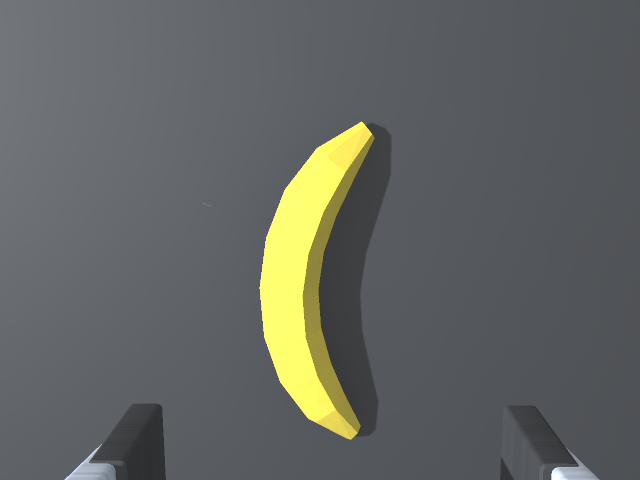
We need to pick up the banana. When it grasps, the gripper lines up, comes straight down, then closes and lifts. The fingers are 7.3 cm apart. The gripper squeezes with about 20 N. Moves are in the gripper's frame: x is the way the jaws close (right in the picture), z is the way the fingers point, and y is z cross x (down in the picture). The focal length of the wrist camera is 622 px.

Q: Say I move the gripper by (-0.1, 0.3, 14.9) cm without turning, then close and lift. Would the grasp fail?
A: No

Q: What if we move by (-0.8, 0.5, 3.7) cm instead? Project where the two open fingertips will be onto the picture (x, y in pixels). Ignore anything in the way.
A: (170, 396) and (434, 397)

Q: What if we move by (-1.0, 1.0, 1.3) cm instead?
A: (140, 455) and (443, 457)

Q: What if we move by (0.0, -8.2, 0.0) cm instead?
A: (144, 55) and (521, 53)

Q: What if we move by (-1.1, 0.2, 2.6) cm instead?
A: (148, 401) and (429, 402)

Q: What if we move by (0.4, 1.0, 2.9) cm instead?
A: (209, 426) and (484, 427)

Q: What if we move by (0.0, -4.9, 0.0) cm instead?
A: (153, 224) and (512, 224)
